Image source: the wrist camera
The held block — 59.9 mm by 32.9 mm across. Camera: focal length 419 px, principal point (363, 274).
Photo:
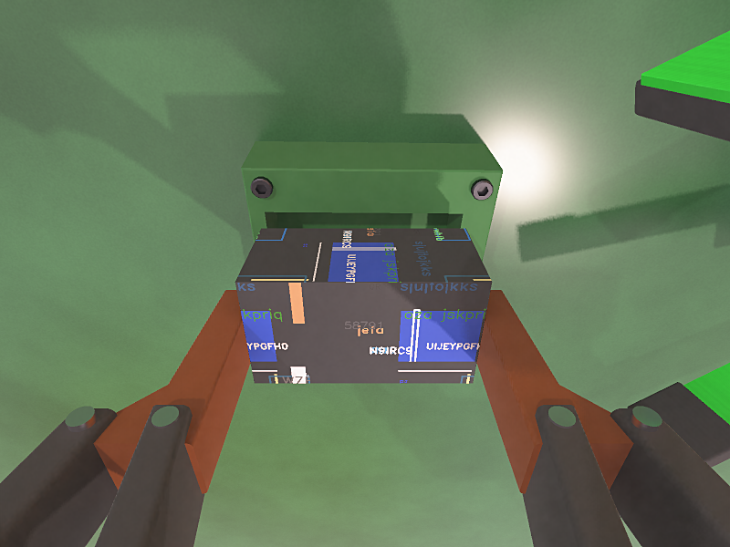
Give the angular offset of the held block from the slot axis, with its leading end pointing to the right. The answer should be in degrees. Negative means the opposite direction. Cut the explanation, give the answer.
1

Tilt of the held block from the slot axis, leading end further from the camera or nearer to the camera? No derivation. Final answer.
Further

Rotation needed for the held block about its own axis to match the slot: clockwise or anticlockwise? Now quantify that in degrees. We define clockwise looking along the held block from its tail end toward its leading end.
Clockwise, 1°
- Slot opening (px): (363, 258)
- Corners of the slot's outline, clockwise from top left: (264, 212), (463, 213), (447, 297), (276, 296)
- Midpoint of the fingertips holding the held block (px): (363, 312)
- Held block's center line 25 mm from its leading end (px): (363, 325)
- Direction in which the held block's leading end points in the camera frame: [0.00, -0.52, 0.85]
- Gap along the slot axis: 10 mm
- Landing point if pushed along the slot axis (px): (363, 257)
